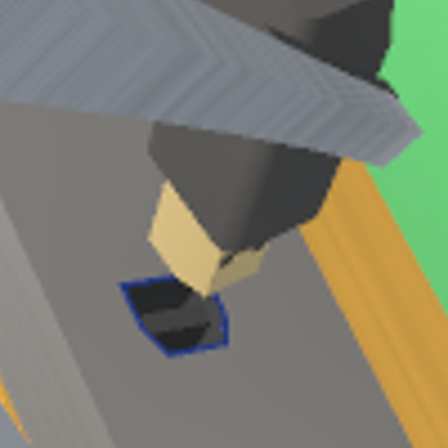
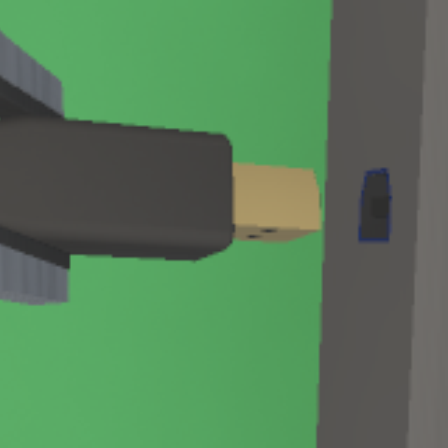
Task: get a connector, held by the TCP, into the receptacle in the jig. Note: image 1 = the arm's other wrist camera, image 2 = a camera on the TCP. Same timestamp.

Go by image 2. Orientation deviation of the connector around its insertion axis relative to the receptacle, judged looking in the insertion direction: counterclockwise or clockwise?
counterclockwise
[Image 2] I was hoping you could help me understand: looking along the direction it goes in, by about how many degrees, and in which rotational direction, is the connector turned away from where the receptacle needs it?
10° counterclockwise
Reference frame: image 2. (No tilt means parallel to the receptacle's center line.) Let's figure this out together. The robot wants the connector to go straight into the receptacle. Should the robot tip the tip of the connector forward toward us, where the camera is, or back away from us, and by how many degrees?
Forward toward us, 11 degrees.
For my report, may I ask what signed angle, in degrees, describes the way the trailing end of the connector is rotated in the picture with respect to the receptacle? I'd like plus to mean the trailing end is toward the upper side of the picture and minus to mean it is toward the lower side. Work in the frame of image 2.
+2°
